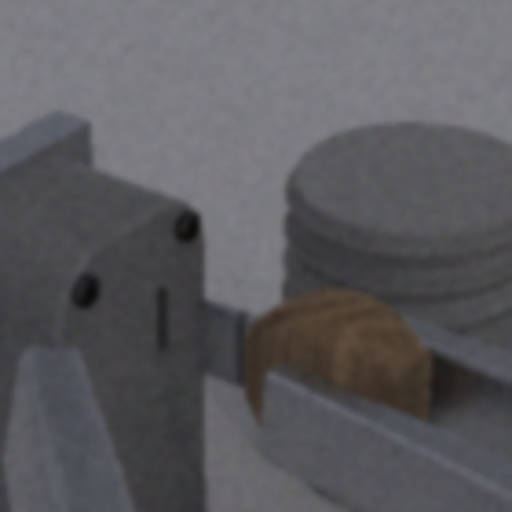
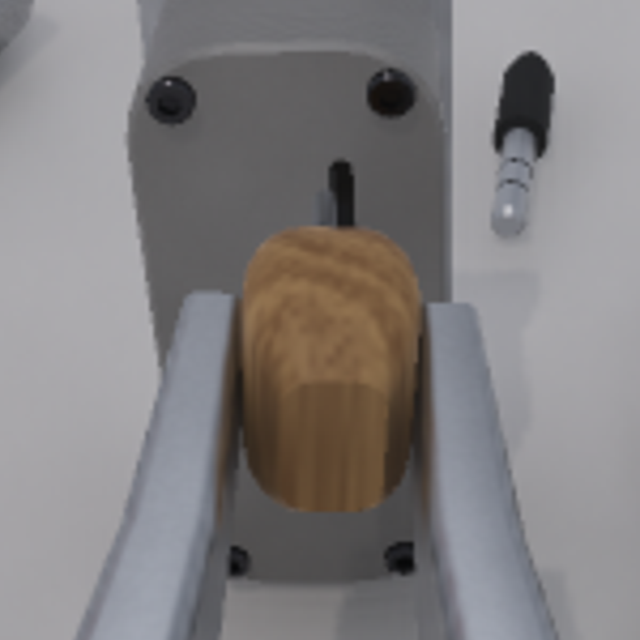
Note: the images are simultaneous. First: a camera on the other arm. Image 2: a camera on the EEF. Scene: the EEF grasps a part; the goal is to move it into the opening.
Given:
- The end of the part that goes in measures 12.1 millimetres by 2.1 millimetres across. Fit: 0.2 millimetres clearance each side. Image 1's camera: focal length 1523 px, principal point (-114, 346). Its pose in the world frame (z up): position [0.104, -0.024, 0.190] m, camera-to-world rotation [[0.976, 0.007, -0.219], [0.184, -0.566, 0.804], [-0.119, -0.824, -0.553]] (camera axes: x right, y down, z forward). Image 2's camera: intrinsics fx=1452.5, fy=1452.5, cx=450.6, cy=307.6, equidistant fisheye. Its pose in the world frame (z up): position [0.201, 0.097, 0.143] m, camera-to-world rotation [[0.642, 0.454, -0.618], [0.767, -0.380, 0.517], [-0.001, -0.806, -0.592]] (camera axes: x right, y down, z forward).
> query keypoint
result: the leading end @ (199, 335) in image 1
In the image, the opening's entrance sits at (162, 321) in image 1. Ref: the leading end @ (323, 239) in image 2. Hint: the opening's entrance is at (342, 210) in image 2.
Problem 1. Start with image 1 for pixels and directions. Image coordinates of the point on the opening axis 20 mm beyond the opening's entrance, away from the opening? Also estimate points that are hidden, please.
(271, 369)
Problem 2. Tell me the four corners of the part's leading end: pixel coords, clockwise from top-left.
(195, 303), (203, 298), (203, 365), (195, 371)
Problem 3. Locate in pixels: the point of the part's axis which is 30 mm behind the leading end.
(385, 396)
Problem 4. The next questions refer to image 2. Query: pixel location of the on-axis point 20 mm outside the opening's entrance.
(338, 322)
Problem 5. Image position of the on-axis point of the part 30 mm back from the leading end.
(331, 419)
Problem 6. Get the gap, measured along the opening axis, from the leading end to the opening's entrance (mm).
8.5 mm
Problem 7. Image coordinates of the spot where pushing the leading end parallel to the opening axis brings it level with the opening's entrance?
(325, 195)
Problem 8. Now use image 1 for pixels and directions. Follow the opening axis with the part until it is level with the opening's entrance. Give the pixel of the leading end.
(154, 315)
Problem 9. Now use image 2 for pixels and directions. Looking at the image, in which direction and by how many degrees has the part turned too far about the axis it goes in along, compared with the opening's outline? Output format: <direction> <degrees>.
clockwise 5
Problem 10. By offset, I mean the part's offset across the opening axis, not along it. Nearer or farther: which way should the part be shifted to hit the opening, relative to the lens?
Farther
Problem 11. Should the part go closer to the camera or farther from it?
Farther
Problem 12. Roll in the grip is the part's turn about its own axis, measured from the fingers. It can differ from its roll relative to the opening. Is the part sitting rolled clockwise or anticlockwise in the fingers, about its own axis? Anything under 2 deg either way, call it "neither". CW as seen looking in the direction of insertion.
neither
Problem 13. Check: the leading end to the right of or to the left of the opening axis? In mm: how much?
Left, 1.9 mm
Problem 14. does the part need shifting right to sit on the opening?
yes
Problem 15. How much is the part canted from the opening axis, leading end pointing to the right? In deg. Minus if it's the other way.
-3
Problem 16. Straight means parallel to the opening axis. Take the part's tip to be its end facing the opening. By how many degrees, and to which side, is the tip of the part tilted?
3° to the left
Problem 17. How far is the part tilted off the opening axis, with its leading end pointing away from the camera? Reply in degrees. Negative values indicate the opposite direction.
3
